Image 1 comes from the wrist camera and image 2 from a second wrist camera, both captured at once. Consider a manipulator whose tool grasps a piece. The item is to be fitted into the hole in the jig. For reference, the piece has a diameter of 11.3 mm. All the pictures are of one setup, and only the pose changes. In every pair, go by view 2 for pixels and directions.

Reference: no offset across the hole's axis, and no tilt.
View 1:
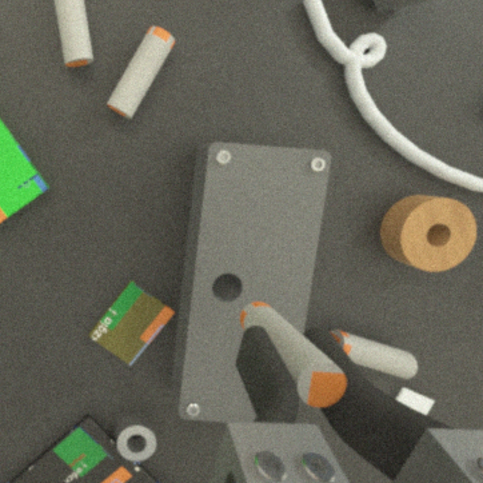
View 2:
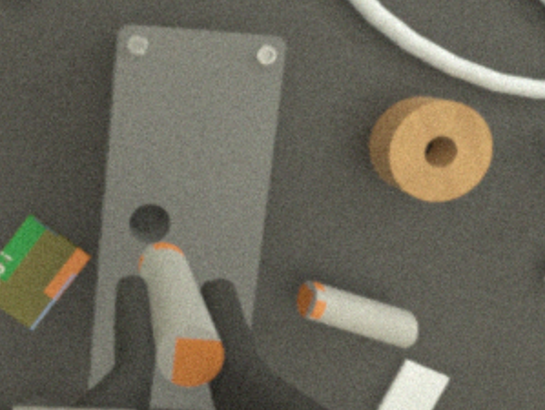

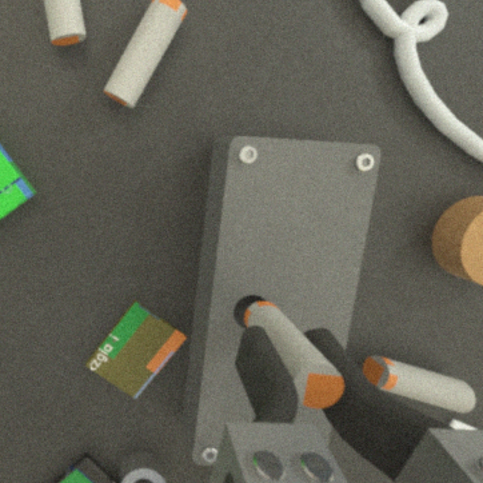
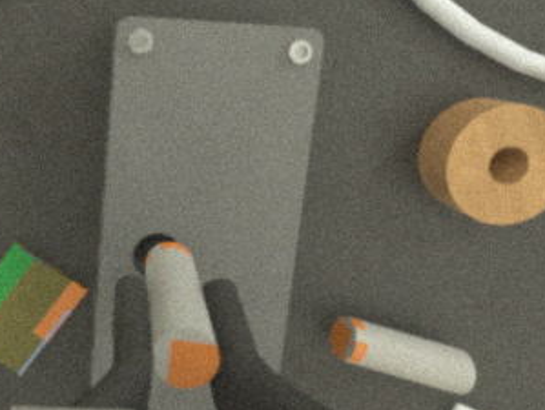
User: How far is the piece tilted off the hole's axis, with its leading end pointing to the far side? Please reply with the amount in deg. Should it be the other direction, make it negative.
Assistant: +1
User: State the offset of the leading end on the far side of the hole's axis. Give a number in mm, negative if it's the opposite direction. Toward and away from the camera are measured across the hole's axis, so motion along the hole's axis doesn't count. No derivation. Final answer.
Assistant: +2
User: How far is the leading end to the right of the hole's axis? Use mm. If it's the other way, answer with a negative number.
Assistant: +2
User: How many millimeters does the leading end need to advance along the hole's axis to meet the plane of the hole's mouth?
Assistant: 2 mm
